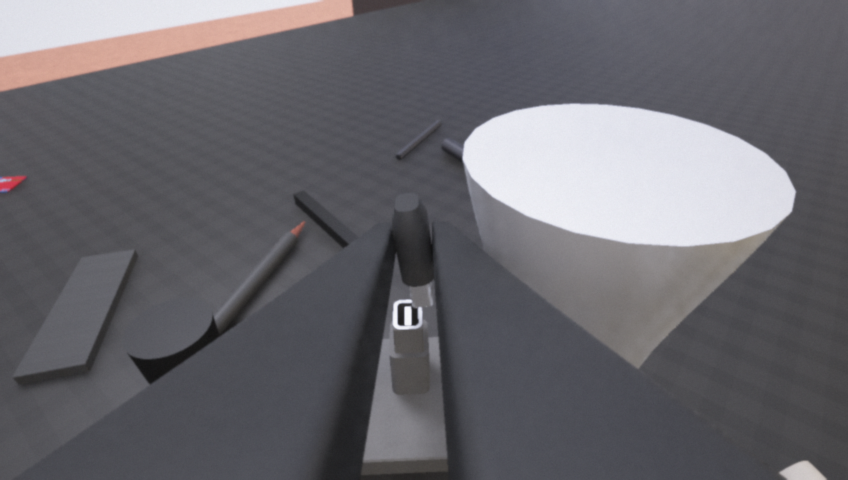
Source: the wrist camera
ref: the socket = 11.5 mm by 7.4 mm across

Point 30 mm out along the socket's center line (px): (404, 244)
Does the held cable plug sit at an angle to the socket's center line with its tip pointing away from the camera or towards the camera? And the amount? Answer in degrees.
1° towards
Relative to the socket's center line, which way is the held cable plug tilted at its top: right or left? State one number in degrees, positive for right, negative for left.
-6
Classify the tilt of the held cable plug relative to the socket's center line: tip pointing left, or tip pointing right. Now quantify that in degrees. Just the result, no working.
6° right
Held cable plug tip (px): (422, 296)
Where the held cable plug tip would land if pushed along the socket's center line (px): (423, 313)
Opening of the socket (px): (407, 314)
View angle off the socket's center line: 45°
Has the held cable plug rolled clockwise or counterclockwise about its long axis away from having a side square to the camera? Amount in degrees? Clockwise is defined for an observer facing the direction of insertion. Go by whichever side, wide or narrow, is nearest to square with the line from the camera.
6° clockwise
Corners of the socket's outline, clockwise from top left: (397, 302), (418, 302), (419, 325), (396, 326)
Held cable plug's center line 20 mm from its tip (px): (414, 248)
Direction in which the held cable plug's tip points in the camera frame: [0.12, 0.81, 0.57]
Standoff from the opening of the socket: 8 mm
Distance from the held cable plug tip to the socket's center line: 5 mm
